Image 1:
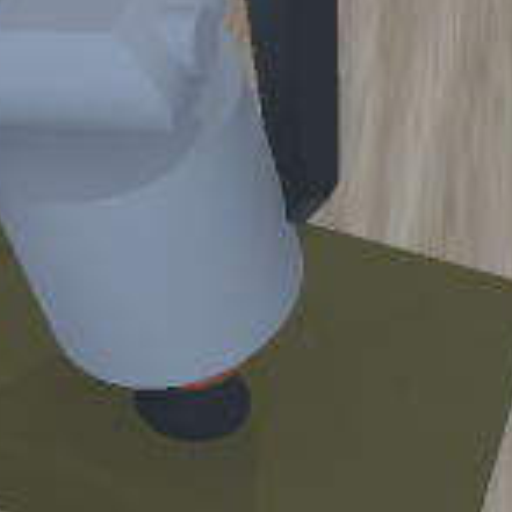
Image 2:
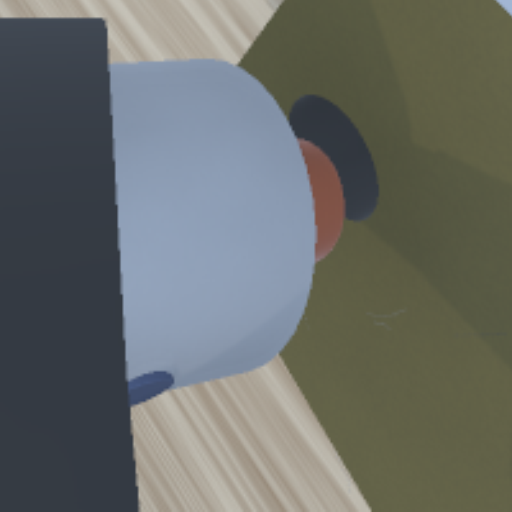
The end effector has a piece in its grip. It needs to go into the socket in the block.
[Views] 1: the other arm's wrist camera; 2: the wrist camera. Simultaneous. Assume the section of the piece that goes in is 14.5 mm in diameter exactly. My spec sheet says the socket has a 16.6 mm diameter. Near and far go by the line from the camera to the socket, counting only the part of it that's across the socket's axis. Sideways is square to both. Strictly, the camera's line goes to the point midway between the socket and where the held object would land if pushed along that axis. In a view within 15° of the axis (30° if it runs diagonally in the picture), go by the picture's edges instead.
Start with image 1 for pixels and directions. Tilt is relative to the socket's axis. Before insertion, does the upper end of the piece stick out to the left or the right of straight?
left

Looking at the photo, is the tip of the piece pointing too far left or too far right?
It's pointing too far right.

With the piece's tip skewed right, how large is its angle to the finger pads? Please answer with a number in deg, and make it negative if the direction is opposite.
20

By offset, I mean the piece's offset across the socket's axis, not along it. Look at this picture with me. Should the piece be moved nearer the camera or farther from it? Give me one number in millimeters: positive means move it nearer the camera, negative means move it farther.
+2.9 mm

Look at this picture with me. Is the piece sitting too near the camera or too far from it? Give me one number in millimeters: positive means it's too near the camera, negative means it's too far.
-2.9 mm

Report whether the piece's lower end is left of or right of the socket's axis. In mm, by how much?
Right, 0.3 mm

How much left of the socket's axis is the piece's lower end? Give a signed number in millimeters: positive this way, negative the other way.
-0.3

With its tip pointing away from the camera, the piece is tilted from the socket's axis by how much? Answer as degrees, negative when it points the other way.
9

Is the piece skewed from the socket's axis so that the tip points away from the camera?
Yes
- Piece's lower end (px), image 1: (199, 348)
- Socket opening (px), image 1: (191, 397)
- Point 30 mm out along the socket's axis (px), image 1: (209, 230)
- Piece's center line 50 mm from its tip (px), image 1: (97, 86)
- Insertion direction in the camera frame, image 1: [-0.03, 0.81, 0.59]
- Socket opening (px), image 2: (331, 157)
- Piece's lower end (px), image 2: (304, 199)
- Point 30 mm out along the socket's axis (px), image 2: (131, 266)
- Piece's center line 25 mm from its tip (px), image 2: (132, 223)
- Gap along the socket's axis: 6.7 mm
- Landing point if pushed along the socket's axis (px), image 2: (346, 176)
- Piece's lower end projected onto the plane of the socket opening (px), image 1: (195, 383)
